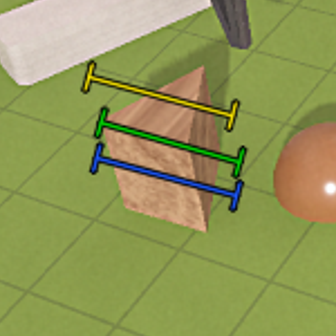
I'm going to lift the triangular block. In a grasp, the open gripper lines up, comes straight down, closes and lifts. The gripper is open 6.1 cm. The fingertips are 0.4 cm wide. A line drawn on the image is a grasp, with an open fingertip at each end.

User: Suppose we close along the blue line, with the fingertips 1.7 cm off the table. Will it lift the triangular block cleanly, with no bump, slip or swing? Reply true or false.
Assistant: true
